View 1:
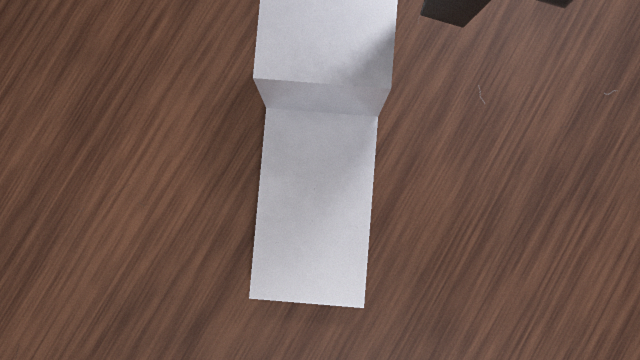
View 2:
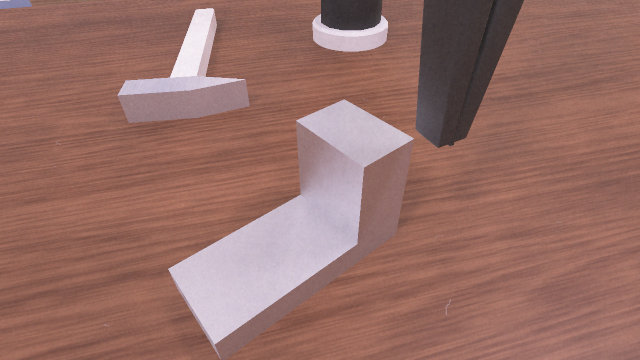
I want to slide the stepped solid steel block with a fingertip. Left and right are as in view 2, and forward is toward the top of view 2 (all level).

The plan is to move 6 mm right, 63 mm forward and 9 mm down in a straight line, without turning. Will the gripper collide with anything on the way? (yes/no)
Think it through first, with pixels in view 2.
Path of the gripper's tip: [439, 136] to [419, 84]
Height above the table: 80 mm to 72 mm
Nothing is in the way.
Answer: no
